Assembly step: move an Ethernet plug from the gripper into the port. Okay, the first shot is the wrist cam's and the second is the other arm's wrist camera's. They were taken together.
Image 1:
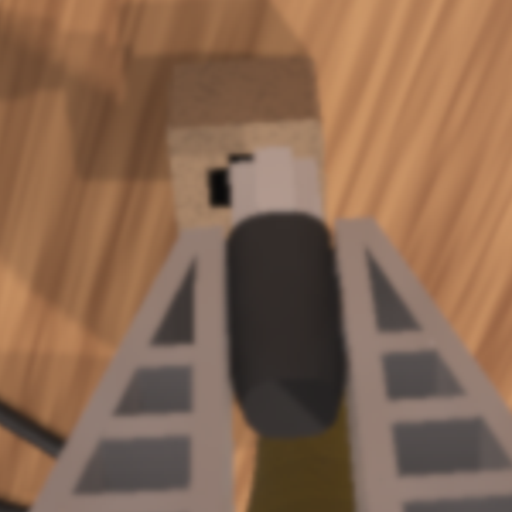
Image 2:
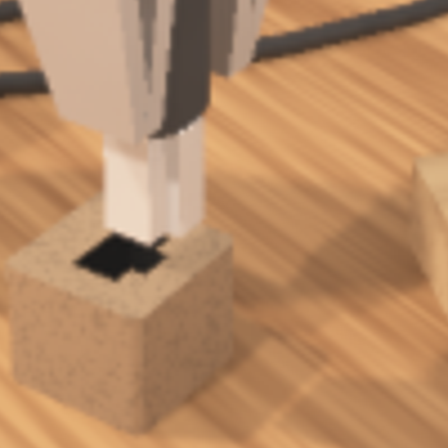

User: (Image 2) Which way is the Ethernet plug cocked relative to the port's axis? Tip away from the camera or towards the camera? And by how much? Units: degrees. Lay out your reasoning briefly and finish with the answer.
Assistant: Tip at (155, 215)
10 mm back along its center line: (154, 146)
If it were straight, that would be at (155, 146)
The difference has a component of 0.2 px towards the camera
At about 4.3 px/mm, that's 0.2 / 4.3 = 0.0 mm
Its back end leans asin(0.0 / 10) = 0° that way
Answer: 0°
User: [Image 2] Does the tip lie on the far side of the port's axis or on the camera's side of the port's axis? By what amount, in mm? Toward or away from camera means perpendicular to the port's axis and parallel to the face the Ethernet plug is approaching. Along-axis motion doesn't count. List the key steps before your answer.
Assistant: Image 2: tip at (155, 215), port at (121, 251)
Image 1: tip at (274, 179), port at (249, 186)
Let g be the gap along the axis, d the offset away from image 2's camera, and s the offset to the right in image 2
s ≈ 4.4 mm
In image 2 it looks 4.2 mm out along the axis: 0.83 g + 0.56 d - 0.01 s = 4.2
In image 1 it looks 3.5 mm across the axis (right is positive): -0.78 d - 0.62 s = 3.5
Solving: g = 10.5 mm, d = -8.0 mm
Answer: Camera's side, 8.0 mm
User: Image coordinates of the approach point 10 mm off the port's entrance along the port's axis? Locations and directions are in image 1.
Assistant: (250, 227)
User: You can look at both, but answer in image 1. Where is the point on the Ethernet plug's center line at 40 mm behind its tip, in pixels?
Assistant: (288, 374)
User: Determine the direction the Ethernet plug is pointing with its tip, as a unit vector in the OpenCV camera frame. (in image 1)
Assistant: [-0.03, -0.63, 0.77]
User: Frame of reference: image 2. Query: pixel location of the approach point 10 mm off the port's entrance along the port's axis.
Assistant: (120, 185)
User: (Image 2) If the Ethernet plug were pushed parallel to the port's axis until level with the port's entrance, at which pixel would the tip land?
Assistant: (156, 285)
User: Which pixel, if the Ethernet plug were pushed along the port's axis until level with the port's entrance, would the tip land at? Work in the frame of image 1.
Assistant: (271, 137)
